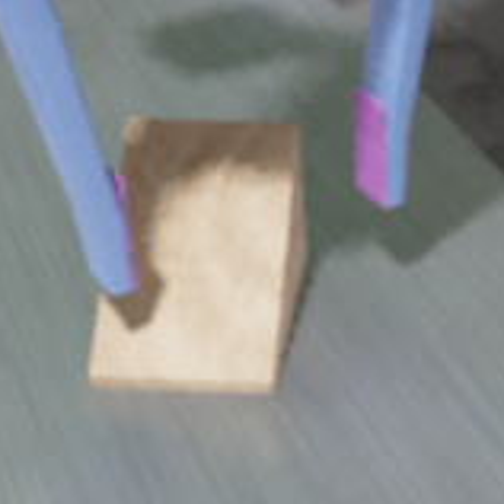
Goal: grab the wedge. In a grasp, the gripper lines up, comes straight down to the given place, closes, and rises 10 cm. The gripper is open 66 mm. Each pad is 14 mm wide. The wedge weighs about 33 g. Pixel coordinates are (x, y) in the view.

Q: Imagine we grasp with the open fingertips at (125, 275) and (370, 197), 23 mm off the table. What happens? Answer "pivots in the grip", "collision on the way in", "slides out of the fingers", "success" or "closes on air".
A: slides out of the fingers
